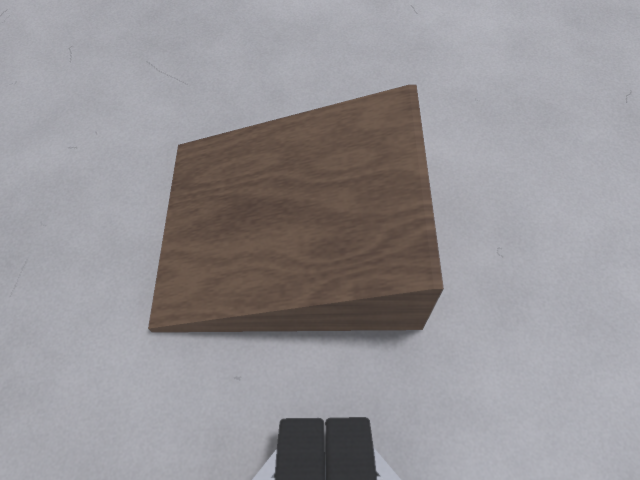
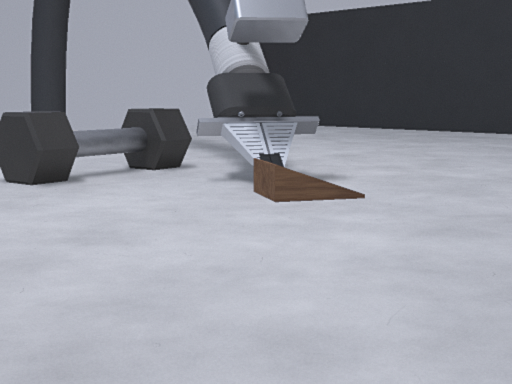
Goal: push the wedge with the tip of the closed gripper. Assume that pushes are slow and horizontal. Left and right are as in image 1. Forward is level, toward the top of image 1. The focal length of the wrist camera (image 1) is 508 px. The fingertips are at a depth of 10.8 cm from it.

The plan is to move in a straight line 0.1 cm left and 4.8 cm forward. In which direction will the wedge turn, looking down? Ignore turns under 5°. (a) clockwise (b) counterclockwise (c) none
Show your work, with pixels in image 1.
The push goes from (324, 432) to (321, 234).
In image 1, it goes mostly up.
The center of mass is at (321, 214).
The push's line passes through the center of mass.
Pushing up, through the center of mass, slides it with almost no turn.
Answer: c
